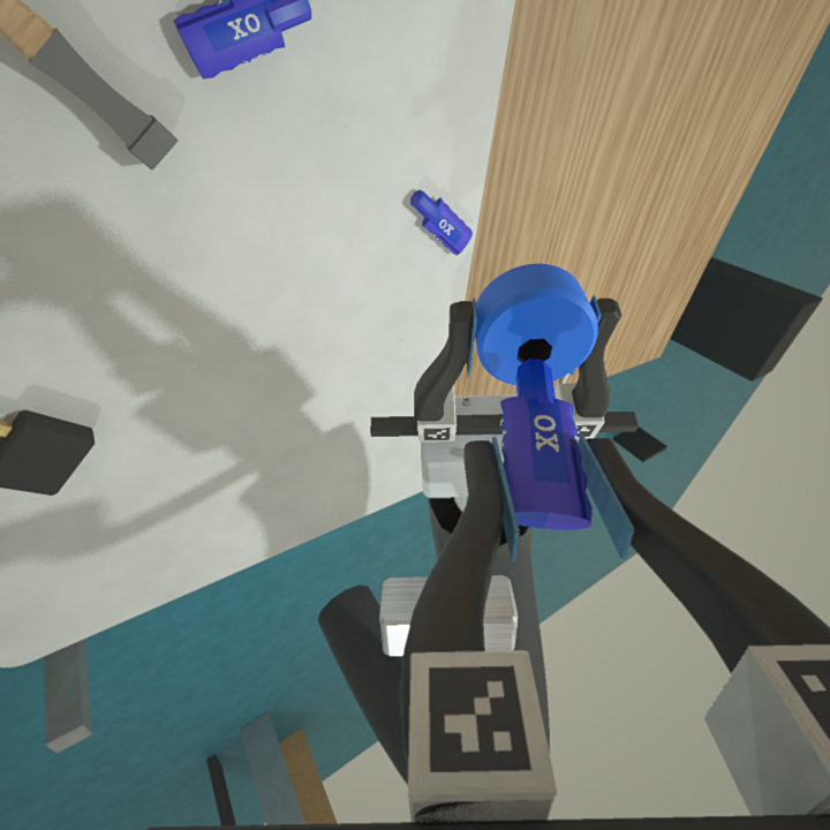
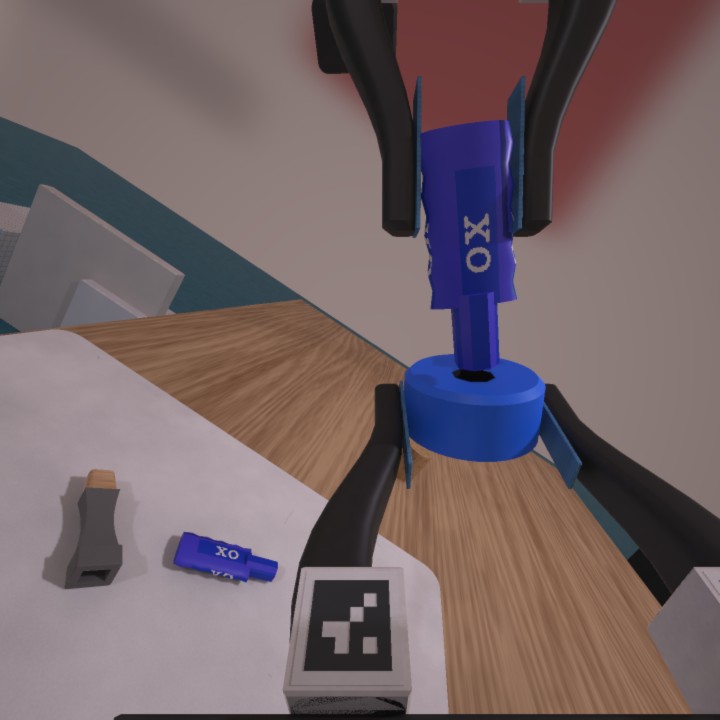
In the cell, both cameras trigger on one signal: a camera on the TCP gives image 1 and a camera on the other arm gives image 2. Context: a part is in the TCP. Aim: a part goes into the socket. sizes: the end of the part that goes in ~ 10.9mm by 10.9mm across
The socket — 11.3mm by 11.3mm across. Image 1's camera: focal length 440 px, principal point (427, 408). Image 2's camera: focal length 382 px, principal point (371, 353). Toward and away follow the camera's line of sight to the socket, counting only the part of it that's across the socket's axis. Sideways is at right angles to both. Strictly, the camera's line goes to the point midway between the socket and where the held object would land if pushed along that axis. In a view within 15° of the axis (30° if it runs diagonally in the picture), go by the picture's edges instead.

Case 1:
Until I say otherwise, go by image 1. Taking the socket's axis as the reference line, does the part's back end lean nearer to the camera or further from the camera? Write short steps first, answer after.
Tip at (533, 372)
50 mm back along its center line: (545, 495)
If it were straight, that would be at (569, 499)
The difference has a component of 7.6 px nearer to the camera
At about 2.18 px/mm, that's 7.6 / 2.18 = 3.5 mm
Its back end leans asin(3.5 / 50) = 4° that way, so its tip points further from the camera
Final answer: Nearer
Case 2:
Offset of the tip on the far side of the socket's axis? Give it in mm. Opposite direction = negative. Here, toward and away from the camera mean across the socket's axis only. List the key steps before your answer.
Image 1: tip at (533, 372), socket at (534, 352)
Image 2: tip at (476, 364), socket at (473, 374)
Let g be the gap along the axis, d the offset away from image 1's camera, and s the offset to the right in image 1
s ≈ -2.1 mm
In image 1 it looks 6.1 mm out along the axis: 0.64 g + 0.77 d + 0.01 s = 6.1
In image 2 it looks 3.0 mm out along the axis: 0.94 g - 0.26 d + 0.2 s = 3.0
Solving: g = 4.7 mm, d = 4.0 mm
Final answer: 4.0
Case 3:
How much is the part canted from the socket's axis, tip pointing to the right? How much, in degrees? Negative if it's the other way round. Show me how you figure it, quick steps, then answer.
Tip at (533, 372)
50 mm back along its center line: (545, 495)
If it were straight, that would be at (569, 499)
The difference has a component of 21.7 px to the left
At about 4.07 px/mm, that's 21.7 / 4.07 = 5.3 mm
Its back end leans asin(5.3 / 50) = 6° that way, so its tip points to the right
Final answer: 6
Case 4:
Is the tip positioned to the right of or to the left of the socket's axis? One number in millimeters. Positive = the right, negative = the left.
-2.1
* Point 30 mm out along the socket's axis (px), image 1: (553, 416)
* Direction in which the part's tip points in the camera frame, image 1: [0.11, -0.68, 0.72]
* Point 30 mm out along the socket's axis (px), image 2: (481, 267)
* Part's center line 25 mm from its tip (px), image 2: (471, 270)
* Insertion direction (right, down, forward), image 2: [0.00, 0.96, 0.29]
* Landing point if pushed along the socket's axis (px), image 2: (475, 380)
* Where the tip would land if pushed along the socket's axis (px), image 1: (530, 363)
